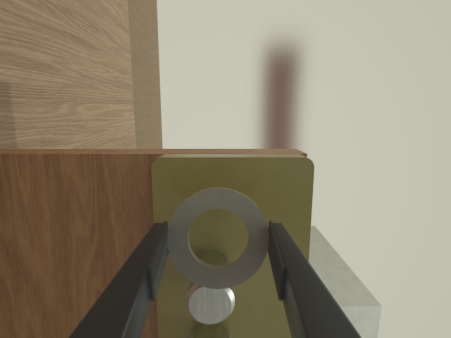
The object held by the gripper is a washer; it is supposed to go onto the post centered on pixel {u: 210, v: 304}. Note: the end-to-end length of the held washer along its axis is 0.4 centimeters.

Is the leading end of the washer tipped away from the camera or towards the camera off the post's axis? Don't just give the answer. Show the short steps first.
Leading end at [218, 236]
10 mm back along its center line: [217, 242]
If it were straight, that would be at [218, 246]
The difference has a component of 3.2 px towards the camera
At about 2.17 px/mm, that's 3.2 / 2.17 = 1.5 mm
Its back end leans asin(1.5 / 10) = 9° that way, so its leading end points away from the camera
So: away

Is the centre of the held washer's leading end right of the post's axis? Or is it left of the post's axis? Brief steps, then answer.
Leading end at [218, 236], post at [210, 304]
Gap along the axis ≈ 4.8 mm
Pushed straight on, it lands at [218, 232]
Its miss has a component of 8.4 px right
Scale that way ≈ 2.04 px/mm
Offset = 8.4 / 2.04 = 4.1 mm
So: right

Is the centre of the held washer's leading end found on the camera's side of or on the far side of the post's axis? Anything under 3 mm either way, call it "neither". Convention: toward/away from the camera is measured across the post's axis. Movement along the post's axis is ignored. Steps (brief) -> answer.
Leading end at [218, 236], post at [210, 304]
Gap along the axis ≈ 4.8 mm
Pushed straight on, it lands at [218, 232]
Its miss has a component of 72.1 px towards the camera
Scale that way ≈ 1.87 px/mm
Offset = 72.1 / 1.87 = 38.6 mm
So: camera's side

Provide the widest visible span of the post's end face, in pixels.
43

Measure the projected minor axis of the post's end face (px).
38

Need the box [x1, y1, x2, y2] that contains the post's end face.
[188, 285, 231, 323]

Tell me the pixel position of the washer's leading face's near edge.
[218, 187]

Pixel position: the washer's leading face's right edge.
[267, 236]

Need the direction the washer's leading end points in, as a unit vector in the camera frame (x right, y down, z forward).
[-0.01, -0.04, 1.00]
